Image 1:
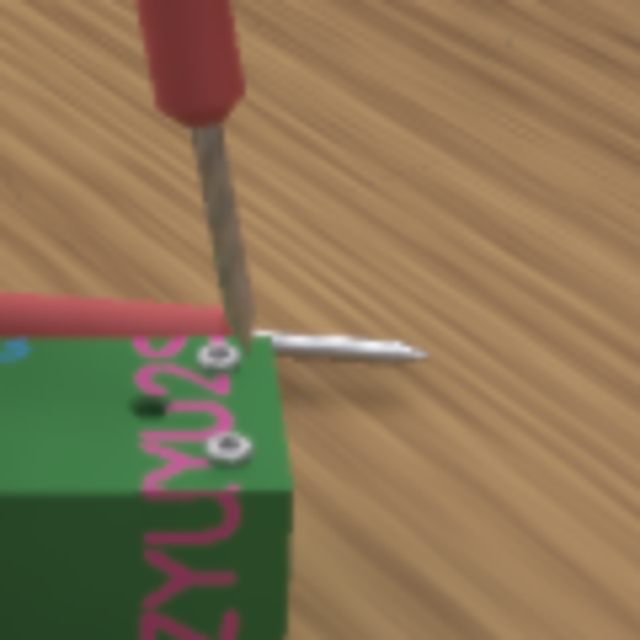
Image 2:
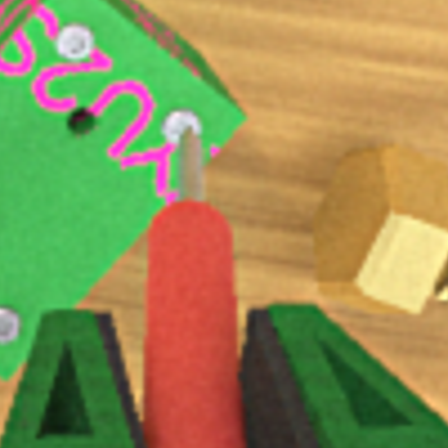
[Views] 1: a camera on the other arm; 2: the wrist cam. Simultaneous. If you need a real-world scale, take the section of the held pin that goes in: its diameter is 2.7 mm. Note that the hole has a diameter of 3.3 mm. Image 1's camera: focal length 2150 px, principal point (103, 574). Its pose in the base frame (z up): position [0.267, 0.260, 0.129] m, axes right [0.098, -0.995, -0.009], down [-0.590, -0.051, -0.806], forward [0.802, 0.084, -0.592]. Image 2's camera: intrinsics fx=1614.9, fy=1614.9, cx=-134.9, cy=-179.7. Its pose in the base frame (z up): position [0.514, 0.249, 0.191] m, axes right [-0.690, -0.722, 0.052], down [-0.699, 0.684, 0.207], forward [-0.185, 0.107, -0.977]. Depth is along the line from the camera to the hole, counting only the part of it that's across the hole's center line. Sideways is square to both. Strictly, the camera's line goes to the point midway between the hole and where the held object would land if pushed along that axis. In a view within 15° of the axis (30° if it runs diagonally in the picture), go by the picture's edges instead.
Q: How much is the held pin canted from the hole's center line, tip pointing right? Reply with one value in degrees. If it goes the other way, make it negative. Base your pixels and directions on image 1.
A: 11
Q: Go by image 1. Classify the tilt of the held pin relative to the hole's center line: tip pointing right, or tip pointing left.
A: right
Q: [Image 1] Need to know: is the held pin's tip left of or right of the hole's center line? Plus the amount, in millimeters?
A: right, 8.9 mm
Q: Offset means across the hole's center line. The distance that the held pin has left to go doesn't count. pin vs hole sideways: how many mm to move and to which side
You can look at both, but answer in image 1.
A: 8.9 mm, left
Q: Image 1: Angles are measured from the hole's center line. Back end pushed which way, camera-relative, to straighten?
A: Toward the camera.
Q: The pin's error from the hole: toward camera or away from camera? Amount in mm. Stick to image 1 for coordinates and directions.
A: Toward camera, 5.1 mm.
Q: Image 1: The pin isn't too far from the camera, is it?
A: No, it isn't.
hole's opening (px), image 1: (150, 406)
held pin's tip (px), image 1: (248, 355)
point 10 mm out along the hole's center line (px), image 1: (150, 313)
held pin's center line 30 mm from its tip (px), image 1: (187, 25)
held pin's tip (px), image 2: (189, 128)
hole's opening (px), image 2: (82, 123)
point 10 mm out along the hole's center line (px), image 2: (99, 160)
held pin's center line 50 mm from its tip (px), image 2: (192, 404)
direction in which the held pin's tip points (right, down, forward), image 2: [0.19, -0.25, 0.95]
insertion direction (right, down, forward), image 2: [-0.05, -0.21, 0.98]
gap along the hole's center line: 8.8 mm
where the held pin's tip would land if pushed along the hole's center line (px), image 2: (169, 97)
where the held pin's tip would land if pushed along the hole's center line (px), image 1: (245, 437)
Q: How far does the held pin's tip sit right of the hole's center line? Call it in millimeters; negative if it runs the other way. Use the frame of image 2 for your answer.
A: 10.0
